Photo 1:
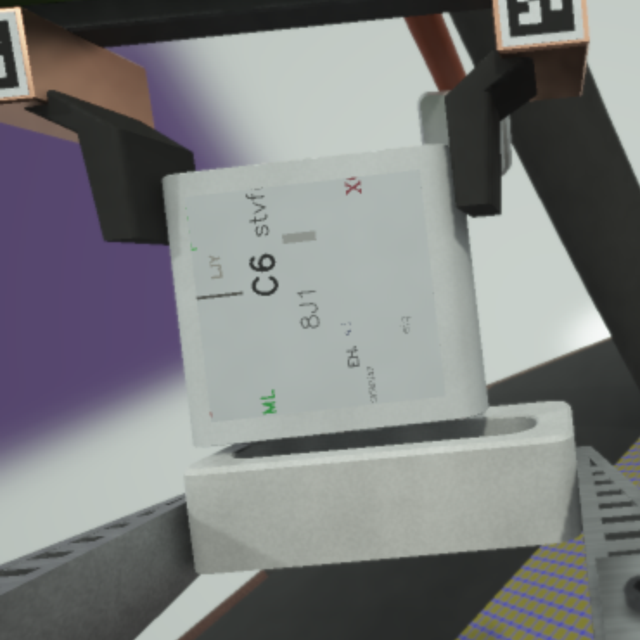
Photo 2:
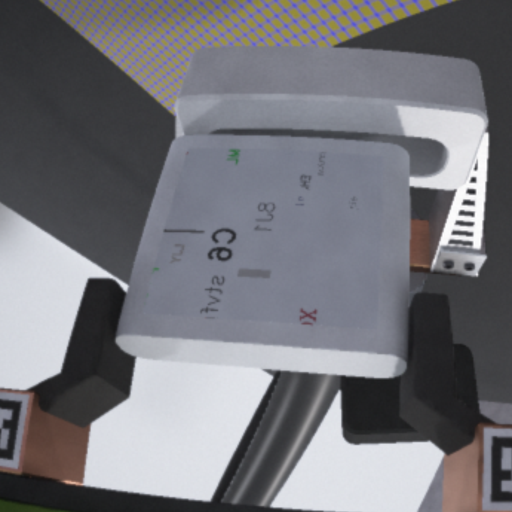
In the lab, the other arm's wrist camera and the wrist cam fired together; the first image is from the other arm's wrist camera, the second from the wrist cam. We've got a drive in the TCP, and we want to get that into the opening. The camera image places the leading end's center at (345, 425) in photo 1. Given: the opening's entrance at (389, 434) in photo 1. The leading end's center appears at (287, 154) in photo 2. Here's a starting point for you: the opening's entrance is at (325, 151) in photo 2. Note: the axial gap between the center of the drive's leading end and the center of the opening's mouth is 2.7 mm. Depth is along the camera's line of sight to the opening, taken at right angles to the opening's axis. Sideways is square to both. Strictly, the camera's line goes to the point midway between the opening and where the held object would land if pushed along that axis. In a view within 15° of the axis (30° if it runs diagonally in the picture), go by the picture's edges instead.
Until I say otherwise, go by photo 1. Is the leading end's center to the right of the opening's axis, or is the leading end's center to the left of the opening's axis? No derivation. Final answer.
Left

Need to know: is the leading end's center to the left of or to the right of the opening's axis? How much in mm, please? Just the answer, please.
9 mm left

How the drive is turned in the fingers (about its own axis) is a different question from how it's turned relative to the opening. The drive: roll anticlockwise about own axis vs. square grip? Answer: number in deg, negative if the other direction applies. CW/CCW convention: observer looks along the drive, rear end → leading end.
0

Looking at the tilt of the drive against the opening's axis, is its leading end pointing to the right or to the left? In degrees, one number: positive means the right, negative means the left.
0

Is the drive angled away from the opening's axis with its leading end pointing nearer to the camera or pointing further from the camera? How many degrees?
2° nearer

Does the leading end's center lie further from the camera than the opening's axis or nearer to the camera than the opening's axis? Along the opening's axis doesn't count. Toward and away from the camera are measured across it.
Further

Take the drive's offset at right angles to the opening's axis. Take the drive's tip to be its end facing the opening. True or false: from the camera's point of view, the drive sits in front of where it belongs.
False
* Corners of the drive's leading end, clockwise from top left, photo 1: (180, 450), (225, 433), (492, 403), (482, 416)
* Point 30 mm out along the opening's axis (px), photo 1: (373, 297)
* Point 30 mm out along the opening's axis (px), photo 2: (317, 246)
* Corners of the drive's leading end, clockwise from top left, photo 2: (166, 135), (412, 144), (405, 181), (178, 170)
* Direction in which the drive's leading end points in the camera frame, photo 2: [0.08, -0.93, 0.35]
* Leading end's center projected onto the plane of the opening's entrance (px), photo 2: (288, 147)
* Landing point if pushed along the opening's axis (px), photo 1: (346, 437)

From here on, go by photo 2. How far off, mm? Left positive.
10 mm

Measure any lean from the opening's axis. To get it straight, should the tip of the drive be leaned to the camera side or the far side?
Lean it 2° to the camera side.

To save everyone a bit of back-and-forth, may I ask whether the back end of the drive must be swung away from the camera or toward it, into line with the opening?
Away
